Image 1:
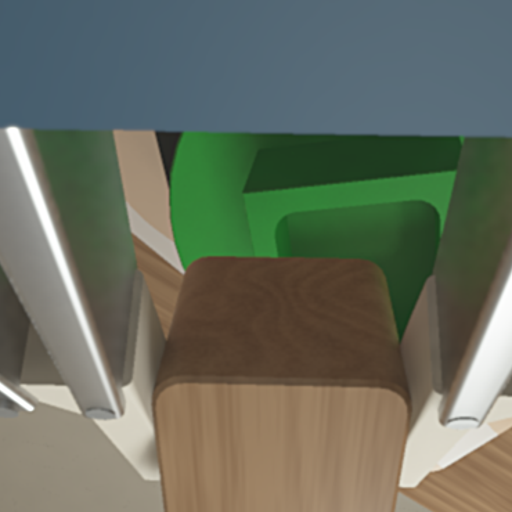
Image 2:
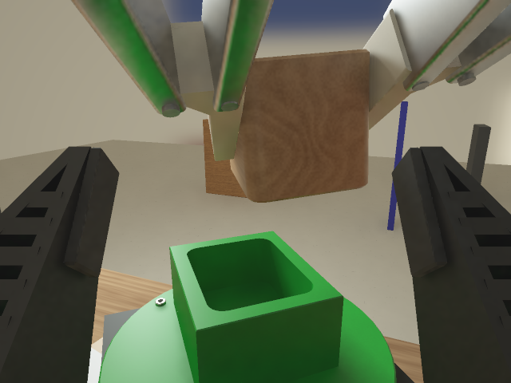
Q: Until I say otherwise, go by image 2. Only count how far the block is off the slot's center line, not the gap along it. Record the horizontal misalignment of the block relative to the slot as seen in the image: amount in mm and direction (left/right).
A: 20.1 mm right
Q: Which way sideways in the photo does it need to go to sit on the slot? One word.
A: left
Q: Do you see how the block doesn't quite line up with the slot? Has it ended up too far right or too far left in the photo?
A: It's ended up too far right.
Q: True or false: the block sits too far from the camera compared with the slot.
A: False
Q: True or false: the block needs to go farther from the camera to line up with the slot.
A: True
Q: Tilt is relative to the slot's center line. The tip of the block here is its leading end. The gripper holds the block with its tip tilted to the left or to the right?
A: The tip is tilted to the right.
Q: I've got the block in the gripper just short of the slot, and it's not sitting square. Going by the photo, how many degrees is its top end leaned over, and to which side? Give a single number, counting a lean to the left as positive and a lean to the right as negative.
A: 4.8°
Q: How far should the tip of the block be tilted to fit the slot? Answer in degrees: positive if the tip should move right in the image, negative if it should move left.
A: -4.8°
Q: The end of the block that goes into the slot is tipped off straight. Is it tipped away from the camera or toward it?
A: away
